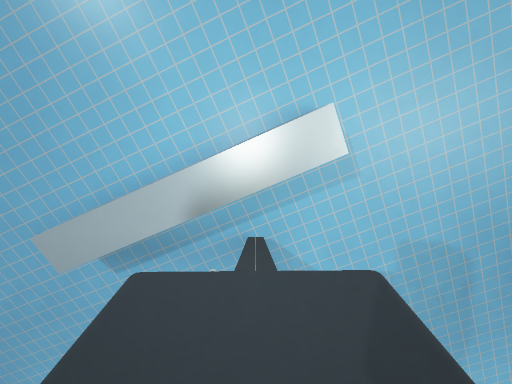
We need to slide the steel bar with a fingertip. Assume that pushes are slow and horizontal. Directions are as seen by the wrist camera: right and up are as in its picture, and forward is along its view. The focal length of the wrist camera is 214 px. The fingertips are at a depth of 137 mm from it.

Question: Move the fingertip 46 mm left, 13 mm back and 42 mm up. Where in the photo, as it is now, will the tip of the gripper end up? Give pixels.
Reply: (176, 181)

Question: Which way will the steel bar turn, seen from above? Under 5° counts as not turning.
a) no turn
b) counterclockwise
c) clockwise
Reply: a
